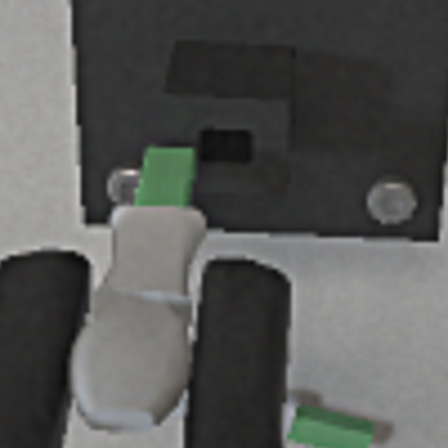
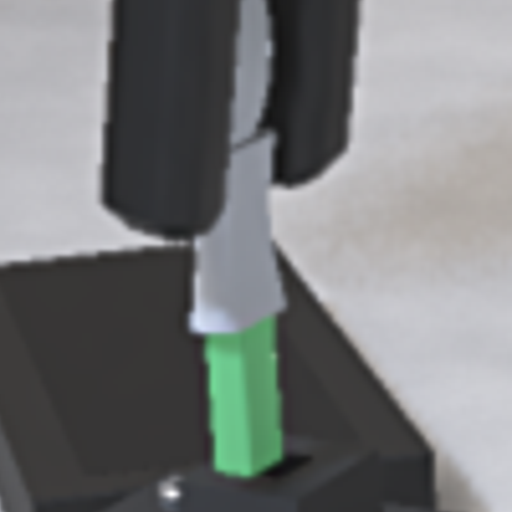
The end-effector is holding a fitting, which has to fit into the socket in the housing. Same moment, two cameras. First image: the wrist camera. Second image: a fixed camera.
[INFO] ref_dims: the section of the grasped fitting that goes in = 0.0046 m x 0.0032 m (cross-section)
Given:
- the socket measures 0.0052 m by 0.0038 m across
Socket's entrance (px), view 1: (226, 146)
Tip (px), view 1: (171, 161)
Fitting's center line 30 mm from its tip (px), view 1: (133, 353)
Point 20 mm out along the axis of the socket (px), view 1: (209, 264)
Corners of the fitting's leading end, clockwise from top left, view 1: (146, 145), (195, 148), (195, 176), (147, 174)
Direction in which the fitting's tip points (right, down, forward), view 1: [-0.01, -0.59, 0.81]
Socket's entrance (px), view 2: (277, 464)
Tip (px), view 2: (249, 464)
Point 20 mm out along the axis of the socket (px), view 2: (260, 206)
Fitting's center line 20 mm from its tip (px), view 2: (231, 200)
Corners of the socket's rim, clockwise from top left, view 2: (237, 472), (274, 450), (317, 456), (281, 479)
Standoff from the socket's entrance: 1.8 mm
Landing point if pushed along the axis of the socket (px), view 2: (251, 488)
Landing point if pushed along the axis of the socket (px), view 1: (172, 151)
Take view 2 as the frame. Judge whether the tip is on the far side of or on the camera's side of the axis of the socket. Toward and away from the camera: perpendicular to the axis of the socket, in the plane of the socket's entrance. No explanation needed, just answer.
Camera's side
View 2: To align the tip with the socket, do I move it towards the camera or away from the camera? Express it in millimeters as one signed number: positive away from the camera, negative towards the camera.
4.7
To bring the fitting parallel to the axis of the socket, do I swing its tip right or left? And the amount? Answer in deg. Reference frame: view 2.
0°
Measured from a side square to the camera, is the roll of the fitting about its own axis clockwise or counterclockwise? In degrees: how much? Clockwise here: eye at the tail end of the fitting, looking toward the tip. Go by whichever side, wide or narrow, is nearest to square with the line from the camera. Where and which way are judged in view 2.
Unclear from this view: probably between 50° clockwise and 12° clockwise. I'd look again from closer, or from another side.
